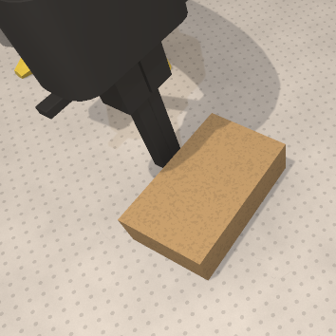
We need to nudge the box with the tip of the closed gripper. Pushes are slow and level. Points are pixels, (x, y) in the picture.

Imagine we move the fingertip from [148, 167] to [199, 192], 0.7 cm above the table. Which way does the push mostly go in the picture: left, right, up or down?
right

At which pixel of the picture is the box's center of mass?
[210, 191]

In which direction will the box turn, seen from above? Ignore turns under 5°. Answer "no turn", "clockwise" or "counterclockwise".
no turn
